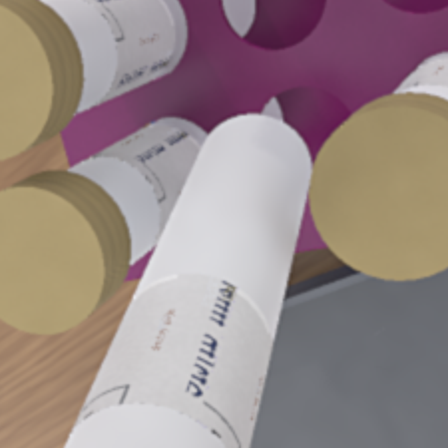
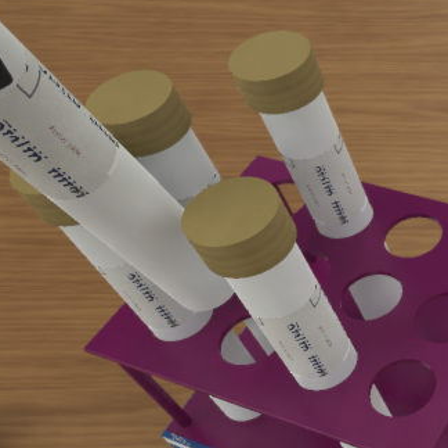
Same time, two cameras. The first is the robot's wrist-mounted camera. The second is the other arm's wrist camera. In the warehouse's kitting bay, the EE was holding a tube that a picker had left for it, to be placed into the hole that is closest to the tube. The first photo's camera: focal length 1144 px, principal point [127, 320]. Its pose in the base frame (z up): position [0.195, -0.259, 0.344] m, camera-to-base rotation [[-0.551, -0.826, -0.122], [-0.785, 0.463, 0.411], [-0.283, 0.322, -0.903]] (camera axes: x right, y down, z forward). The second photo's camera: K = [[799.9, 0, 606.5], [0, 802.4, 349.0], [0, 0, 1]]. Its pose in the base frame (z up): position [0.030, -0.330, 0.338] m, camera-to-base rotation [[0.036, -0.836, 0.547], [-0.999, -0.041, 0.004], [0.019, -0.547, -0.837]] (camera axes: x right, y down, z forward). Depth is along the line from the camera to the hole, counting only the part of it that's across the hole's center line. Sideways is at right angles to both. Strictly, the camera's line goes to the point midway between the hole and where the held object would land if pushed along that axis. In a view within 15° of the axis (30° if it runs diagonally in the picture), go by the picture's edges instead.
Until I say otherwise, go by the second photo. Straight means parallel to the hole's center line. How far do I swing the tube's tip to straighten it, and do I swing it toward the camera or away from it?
9.8°, toward the camera

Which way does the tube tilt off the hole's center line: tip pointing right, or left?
right

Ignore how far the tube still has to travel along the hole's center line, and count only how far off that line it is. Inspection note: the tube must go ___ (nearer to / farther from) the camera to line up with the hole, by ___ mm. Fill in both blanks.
Nearer to, 3.2 mm

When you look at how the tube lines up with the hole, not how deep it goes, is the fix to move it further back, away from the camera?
No

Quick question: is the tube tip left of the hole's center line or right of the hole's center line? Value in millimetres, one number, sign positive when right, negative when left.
-0.5
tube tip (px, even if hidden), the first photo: [255, 166]
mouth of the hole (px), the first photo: [305, 140]
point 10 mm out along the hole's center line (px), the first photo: [293, 150]
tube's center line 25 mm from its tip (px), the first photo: [235, 224]
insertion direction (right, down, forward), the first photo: [0.36, -0.33, 0.87]
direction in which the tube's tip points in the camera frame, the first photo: [0.22, -0.50, 0.84]
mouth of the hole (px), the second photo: [250, 338]
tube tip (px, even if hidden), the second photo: [208, 282]
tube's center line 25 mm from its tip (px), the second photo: [163, 241]
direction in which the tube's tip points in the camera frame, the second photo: [0.05, 0.38, 0.92]
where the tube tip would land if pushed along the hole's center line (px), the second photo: [245, 333]
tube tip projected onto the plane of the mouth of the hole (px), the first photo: [289, 137]
